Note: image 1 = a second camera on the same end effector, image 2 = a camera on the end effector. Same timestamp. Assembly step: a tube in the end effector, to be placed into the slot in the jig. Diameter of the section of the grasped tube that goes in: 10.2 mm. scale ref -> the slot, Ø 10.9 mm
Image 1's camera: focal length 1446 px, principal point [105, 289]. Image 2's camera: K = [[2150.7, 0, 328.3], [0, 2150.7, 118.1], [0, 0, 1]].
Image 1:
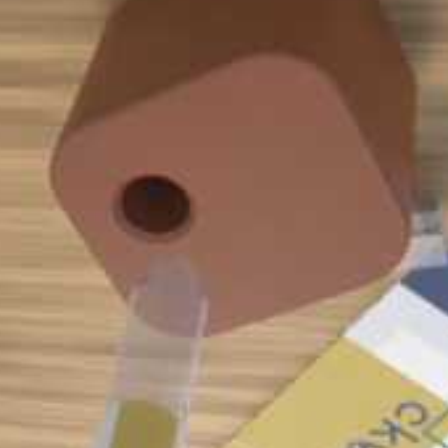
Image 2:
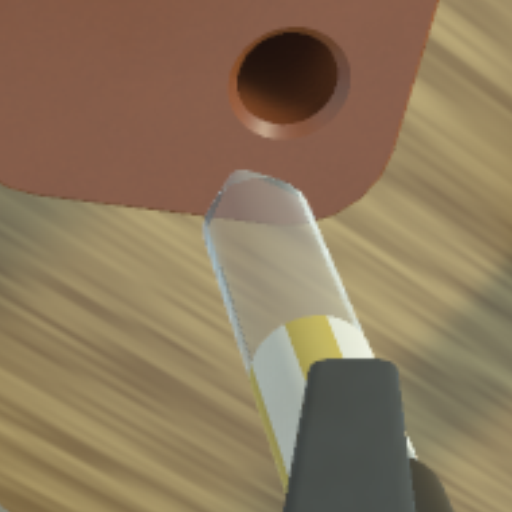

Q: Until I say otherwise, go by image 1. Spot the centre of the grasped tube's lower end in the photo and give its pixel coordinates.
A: [177, 261]

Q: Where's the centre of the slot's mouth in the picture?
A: [153, 209]

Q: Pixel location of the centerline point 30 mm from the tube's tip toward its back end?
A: [146, 410]

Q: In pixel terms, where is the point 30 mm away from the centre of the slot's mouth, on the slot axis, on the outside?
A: [117, 332]

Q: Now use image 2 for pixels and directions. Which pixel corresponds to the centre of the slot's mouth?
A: [289, 83]

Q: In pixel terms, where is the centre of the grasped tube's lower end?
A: [240, 181]

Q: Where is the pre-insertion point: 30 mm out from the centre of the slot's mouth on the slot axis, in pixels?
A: [352, 228]

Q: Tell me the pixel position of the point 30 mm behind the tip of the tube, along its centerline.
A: [302, 345]

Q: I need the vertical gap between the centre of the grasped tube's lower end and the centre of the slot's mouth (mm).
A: 20.3 mm

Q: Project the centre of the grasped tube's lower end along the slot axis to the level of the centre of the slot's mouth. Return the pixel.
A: [207, 86]

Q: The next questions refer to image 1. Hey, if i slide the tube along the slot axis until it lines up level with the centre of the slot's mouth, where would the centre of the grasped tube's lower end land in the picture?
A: [198, 181]

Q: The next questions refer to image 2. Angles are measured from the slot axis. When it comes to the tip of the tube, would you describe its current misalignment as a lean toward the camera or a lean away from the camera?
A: Away

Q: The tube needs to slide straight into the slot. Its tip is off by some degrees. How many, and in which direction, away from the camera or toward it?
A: 1.7 degrees, away from the camera.

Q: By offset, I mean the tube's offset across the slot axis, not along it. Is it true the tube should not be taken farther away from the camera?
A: No

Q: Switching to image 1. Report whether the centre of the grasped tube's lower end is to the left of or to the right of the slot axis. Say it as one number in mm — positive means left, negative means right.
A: -5.3

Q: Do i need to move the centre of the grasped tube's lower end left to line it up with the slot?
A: Yes
